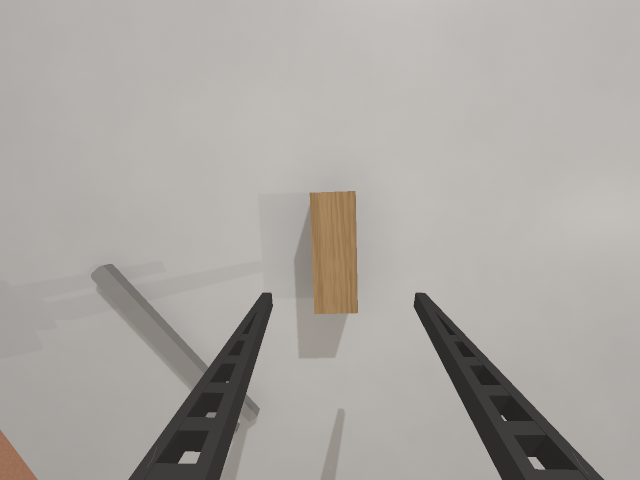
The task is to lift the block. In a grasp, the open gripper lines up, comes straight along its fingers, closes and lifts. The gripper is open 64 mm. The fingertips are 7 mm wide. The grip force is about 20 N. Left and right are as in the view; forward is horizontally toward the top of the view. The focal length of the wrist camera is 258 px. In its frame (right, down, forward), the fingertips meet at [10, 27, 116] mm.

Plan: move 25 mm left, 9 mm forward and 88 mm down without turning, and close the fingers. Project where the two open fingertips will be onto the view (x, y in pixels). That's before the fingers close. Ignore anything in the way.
[264, 249] and [345, 249]

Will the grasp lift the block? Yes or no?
No
